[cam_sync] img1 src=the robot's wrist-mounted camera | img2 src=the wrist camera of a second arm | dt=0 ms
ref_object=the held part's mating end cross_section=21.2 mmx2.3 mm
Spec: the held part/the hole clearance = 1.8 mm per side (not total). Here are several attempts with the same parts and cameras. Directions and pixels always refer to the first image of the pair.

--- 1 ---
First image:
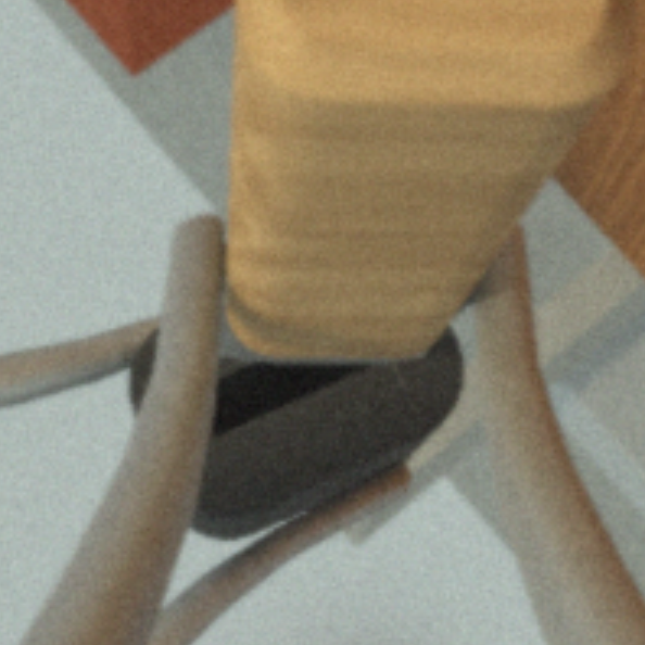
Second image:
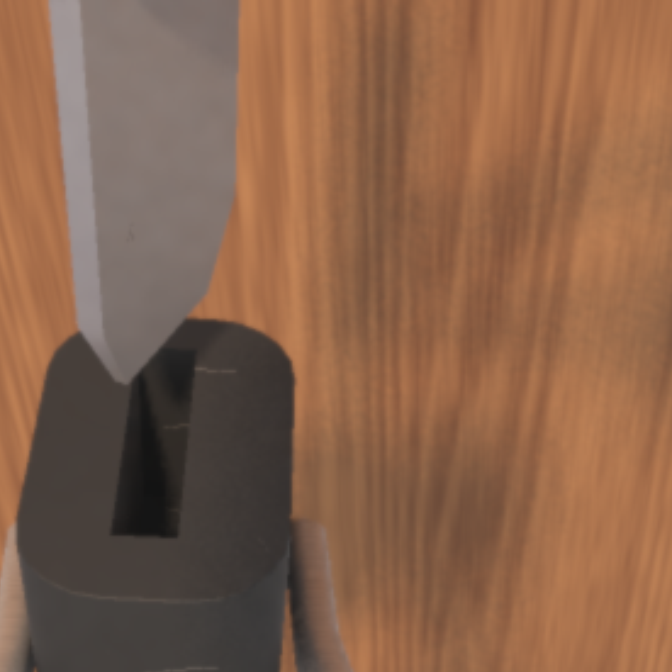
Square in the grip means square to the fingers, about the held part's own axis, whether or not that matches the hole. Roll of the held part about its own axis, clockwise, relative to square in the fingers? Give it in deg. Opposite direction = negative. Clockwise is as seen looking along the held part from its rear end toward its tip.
0

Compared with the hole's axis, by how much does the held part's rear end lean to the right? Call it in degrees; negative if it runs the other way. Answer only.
0

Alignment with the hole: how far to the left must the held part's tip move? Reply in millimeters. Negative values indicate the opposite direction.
0.4

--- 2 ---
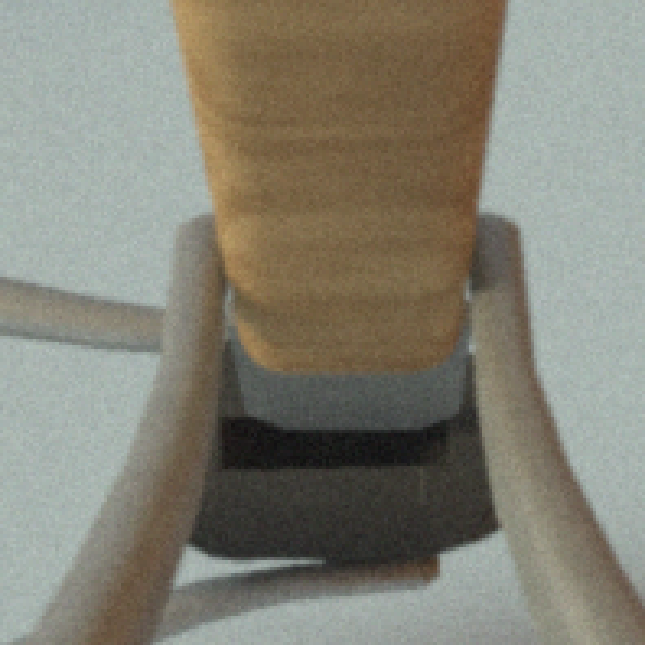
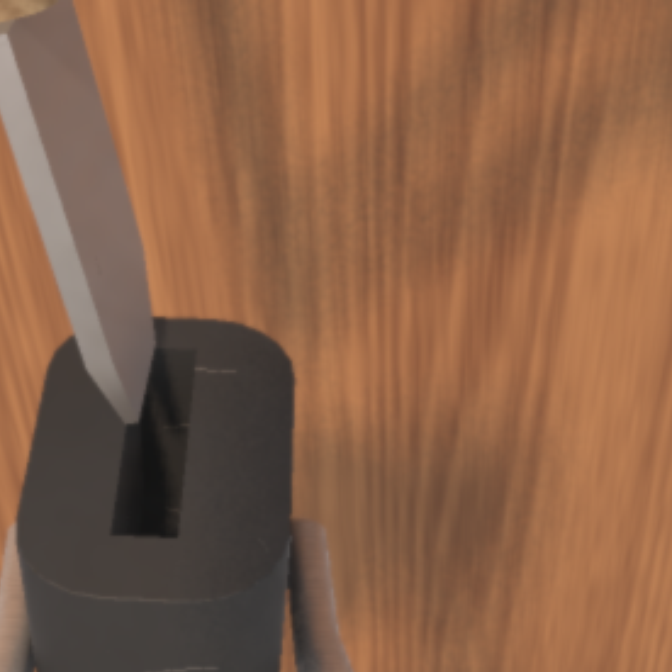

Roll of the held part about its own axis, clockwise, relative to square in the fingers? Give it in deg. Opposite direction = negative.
0

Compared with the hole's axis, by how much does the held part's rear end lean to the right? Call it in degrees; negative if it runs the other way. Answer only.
9

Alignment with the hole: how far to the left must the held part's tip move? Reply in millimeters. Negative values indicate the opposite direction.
3.0

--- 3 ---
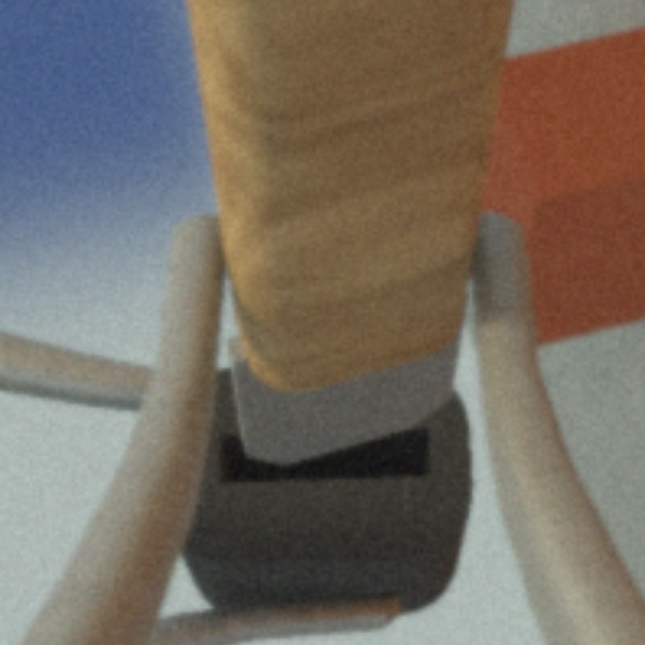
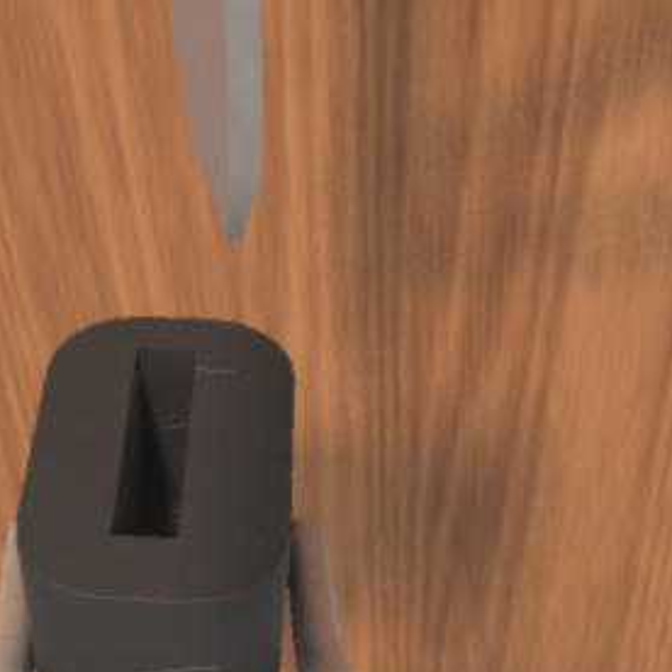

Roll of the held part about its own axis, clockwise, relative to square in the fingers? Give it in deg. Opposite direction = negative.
-17

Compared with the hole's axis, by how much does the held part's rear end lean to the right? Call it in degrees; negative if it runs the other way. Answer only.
1

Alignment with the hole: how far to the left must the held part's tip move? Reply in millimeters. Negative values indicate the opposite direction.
2.9

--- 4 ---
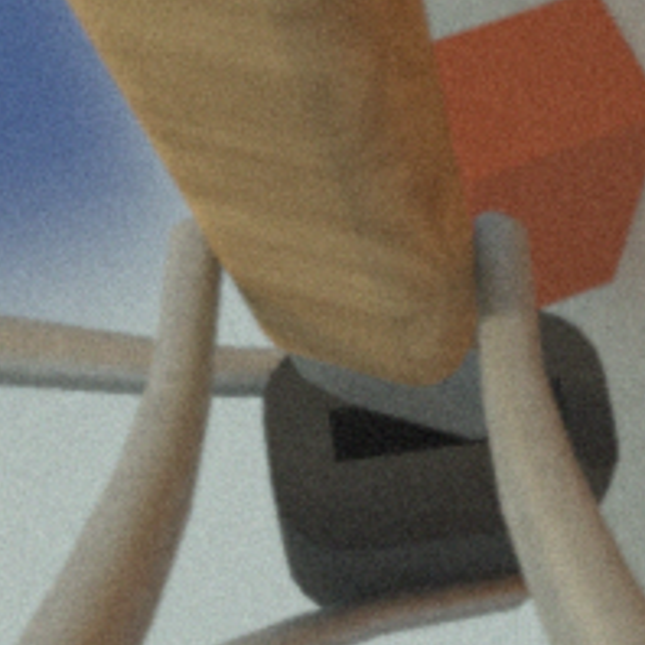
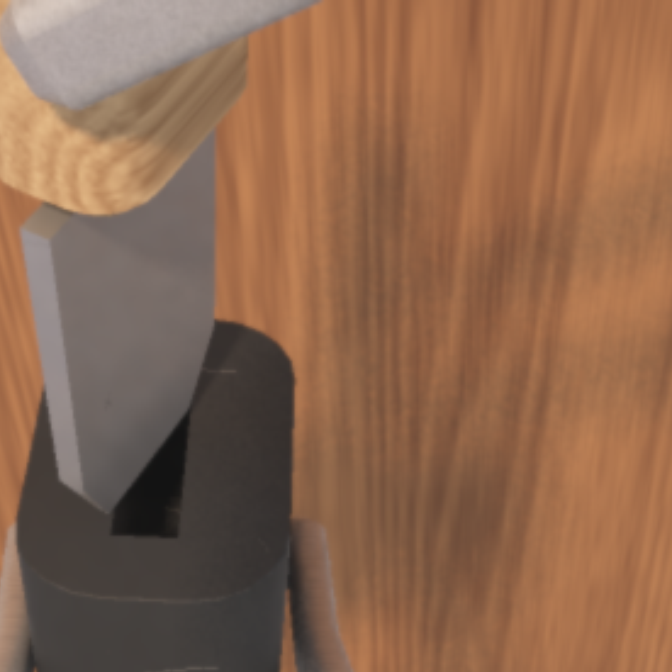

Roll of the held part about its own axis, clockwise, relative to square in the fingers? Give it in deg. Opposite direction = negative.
19

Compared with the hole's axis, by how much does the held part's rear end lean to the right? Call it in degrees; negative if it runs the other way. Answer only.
-7

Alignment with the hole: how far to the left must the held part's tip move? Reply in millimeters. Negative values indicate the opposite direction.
-3.8

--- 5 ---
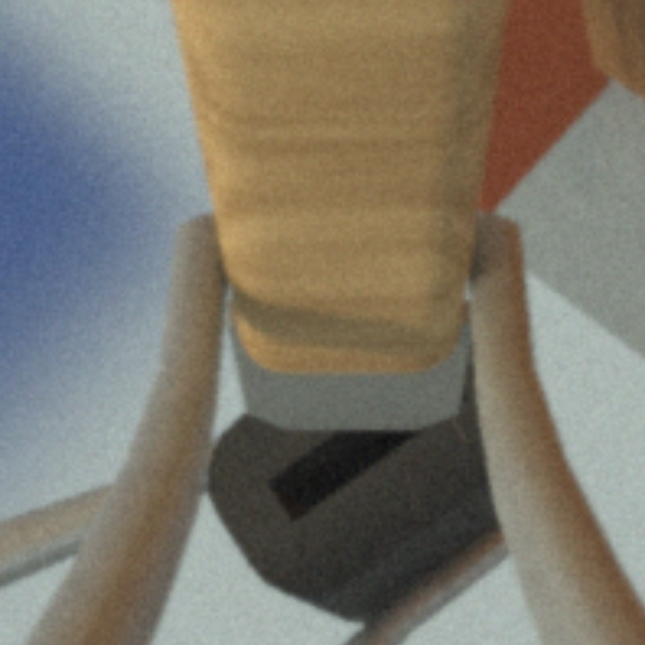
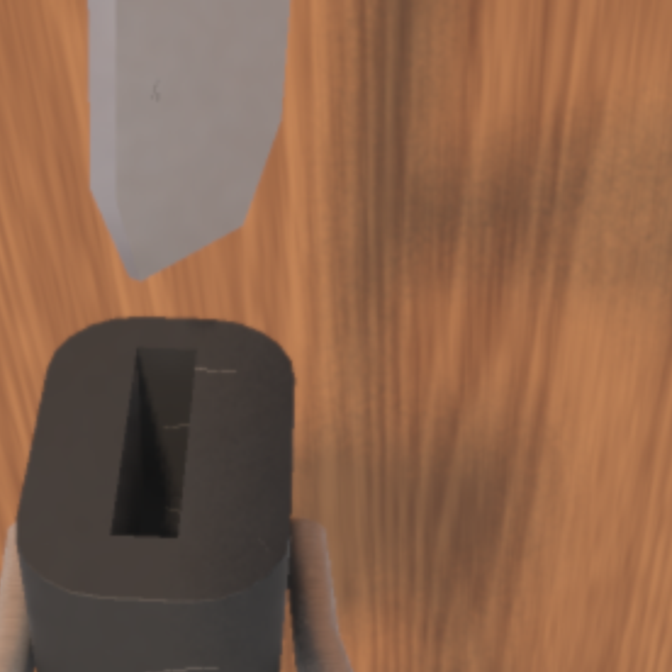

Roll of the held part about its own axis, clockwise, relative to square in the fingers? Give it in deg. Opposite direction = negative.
0

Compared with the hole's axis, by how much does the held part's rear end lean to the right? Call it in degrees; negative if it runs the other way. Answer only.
10

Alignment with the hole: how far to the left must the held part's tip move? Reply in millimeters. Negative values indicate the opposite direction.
2.2

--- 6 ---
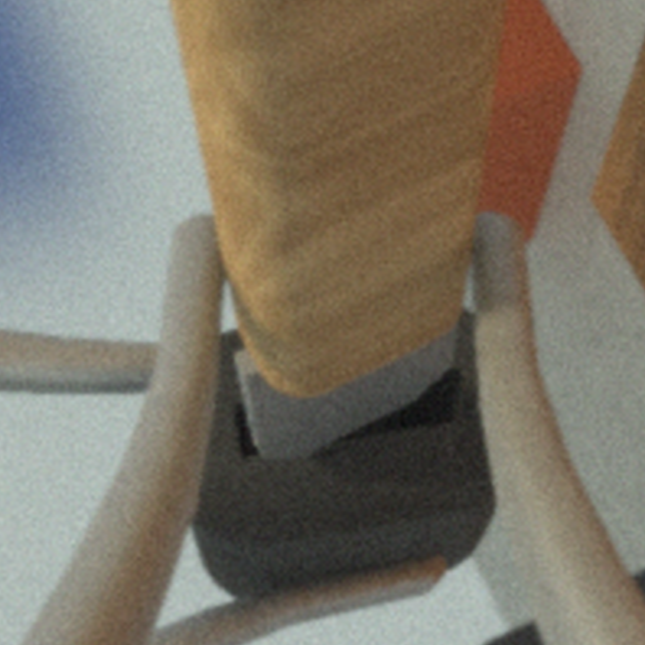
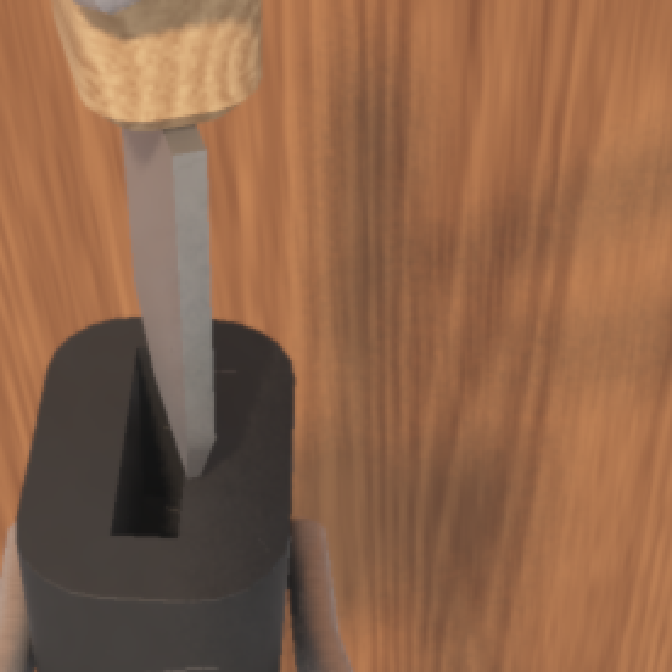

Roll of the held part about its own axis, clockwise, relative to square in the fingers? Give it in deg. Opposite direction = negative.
-27

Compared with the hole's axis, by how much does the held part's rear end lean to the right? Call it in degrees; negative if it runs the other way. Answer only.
-2

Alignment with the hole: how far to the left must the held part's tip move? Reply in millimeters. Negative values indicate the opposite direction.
0.2
